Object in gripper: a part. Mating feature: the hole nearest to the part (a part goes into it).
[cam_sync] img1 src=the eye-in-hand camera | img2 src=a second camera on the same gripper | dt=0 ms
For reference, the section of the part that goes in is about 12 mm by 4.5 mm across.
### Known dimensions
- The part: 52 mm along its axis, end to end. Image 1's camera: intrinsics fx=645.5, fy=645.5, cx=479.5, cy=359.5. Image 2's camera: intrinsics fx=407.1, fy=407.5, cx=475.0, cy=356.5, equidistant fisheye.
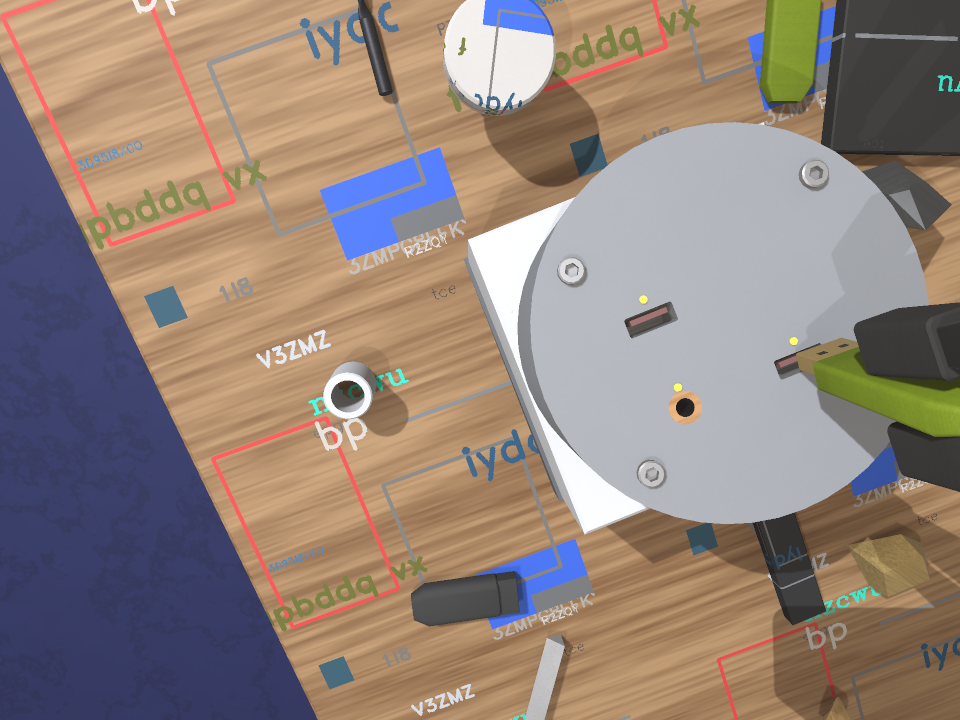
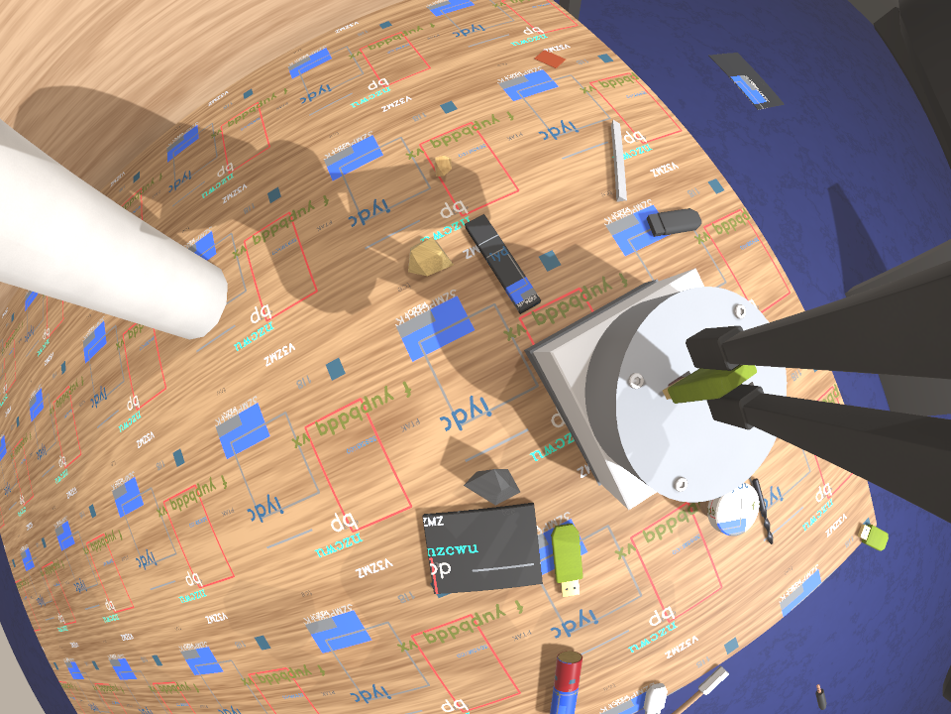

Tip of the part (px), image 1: (820, 353)
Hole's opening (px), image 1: (800, 361)
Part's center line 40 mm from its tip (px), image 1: (950, 394)
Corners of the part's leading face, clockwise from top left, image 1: (795, 353), (841, 337), (845, 354), (799, 370)
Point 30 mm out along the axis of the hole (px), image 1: (877, 364)
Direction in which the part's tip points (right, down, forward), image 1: [-0.08, -0.20, 0.98]
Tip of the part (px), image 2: (675, 388)
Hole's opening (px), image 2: (680, 382)
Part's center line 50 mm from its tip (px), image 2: (739, 374)
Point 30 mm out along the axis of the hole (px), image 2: (720, 388)
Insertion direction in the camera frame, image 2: [-0.03, -0.01, 1.00]
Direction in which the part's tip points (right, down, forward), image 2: [0.05, 0.15, 0.99]
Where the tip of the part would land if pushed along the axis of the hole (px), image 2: (673, 388)
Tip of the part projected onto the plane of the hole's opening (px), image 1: (816, 353)
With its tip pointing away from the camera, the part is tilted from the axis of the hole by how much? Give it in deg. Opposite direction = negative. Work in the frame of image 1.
-4
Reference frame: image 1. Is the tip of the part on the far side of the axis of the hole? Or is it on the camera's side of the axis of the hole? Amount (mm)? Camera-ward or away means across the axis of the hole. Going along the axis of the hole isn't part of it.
Far side, 3.9 mm
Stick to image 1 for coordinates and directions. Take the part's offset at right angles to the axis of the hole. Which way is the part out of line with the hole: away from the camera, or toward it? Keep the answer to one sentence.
It is out of line away from the camera.
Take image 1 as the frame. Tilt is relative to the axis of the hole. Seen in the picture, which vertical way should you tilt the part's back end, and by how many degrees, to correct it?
Up, 10°
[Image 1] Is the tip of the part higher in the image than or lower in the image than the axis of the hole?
Higher
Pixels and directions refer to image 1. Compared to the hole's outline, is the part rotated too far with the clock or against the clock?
with
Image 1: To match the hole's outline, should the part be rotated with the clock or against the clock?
against
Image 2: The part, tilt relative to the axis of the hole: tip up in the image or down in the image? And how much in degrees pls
Down, 9°
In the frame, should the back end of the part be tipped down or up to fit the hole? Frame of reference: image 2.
down
